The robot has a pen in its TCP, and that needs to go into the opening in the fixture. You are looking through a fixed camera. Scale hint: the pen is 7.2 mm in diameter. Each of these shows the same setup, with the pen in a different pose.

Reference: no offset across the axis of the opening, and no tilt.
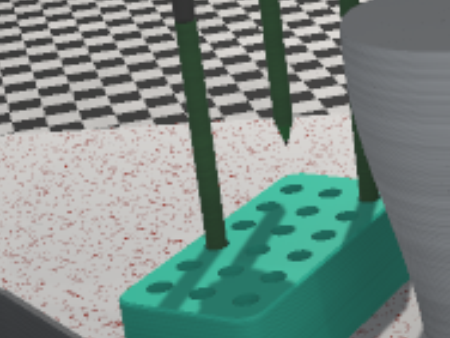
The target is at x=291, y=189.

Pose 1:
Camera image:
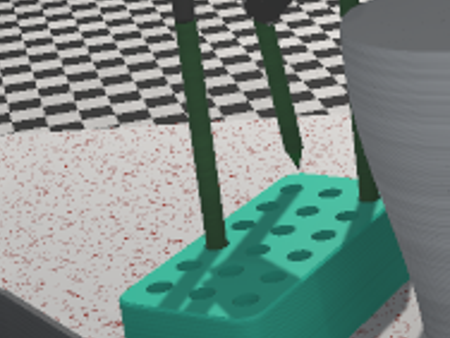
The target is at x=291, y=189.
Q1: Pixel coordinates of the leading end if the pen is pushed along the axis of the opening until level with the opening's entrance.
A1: x=300, y=179

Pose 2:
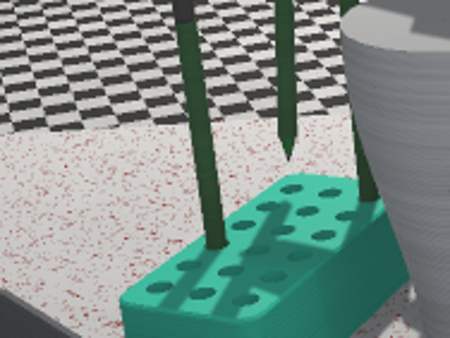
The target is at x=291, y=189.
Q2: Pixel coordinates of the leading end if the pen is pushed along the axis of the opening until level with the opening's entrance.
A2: x=292, y=190

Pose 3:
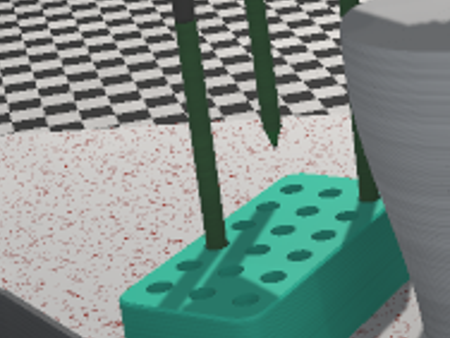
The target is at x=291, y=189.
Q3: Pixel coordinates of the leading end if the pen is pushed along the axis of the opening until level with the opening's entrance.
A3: x=280, y=189
